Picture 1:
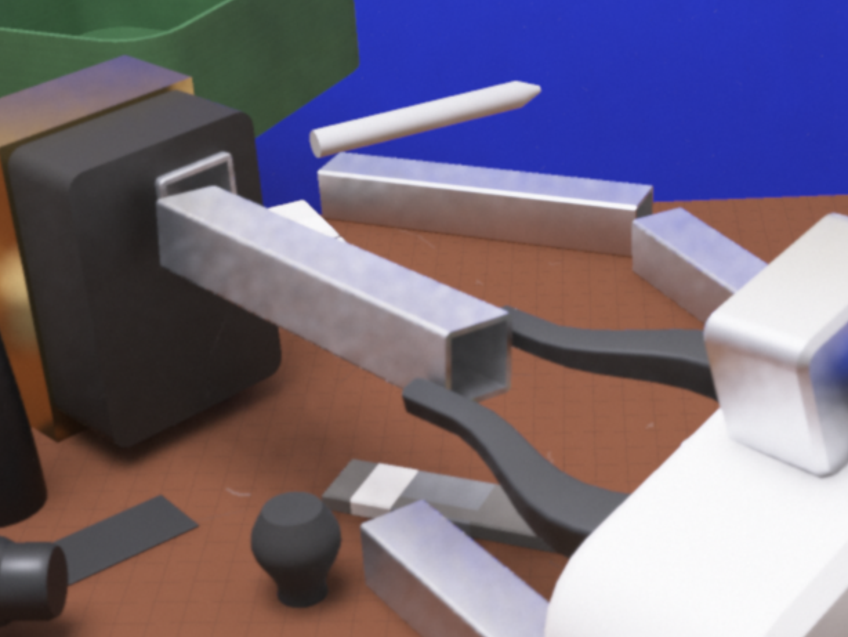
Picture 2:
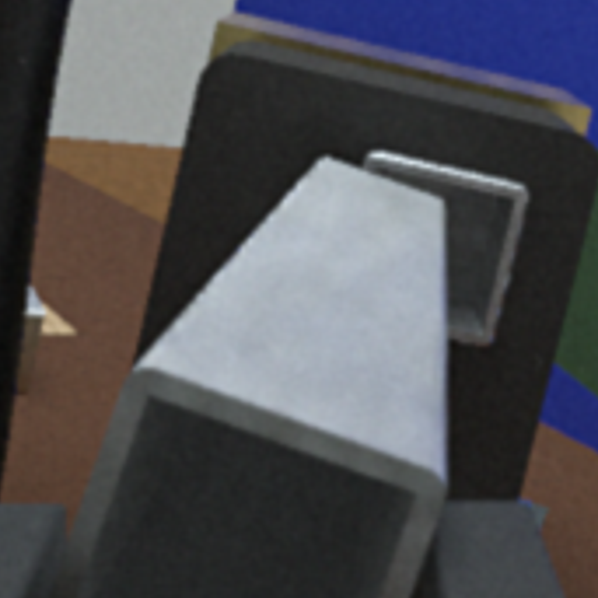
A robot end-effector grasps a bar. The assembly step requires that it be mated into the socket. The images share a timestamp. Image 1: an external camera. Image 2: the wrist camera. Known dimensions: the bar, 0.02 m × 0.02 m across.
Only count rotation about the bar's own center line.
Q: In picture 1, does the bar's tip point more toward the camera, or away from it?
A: Away
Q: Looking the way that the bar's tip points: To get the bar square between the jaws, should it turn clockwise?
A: No
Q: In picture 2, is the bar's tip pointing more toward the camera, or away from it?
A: Away
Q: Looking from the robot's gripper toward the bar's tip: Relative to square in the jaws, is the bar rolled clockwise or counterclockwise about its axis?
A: Clockwise
